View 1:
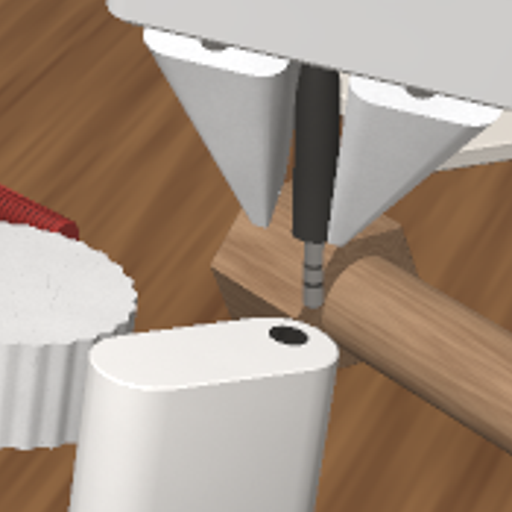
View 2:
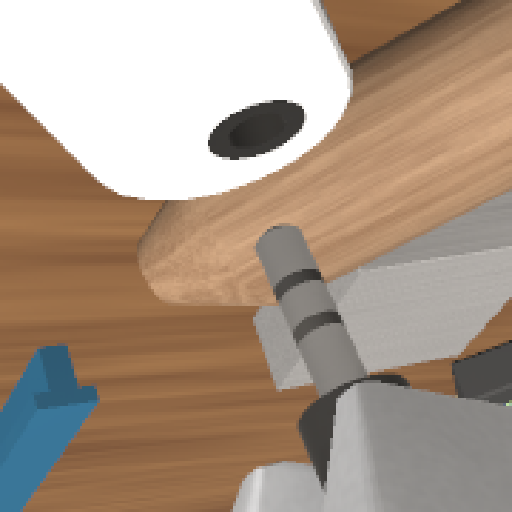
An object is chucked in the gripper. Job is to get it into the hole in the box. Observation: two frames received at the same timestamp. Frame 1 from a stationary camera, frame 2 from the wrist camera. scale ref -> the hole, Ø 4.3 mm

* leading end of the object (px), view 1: (312, 305)
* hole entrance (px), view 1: (288, 335)
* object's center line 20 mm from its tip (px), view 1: (315, 203)
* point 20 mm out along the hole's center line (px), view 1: (303, 237)
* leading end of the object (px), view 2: (275, 234)
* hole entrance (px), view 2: (257, 130)
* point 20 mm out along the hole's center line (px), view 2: (352, 388)
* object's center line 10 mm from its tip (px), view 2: (329, 354)
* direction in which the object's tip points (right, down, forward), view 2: [-0.34, -0.78, 0.52]
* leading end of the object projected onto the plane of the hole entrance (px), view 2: (246, 155)
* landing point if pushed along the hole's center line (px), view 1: (307, 338)
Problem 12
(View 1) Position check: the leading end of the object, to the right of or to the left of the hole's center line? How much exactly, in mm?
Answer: 3.3 mm right
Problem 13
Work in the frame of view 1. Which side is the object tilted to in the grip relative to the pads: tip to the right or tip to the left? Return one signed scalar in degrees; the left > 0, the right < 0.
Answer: -8
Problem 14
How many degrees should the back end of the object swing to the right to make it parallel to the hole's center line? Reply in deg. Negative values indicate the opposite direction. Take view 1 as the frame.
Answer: +6
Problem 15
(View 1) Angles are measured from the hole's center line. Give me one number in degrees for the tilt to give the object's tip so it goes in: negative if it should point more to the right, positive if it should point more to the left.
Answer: +6°
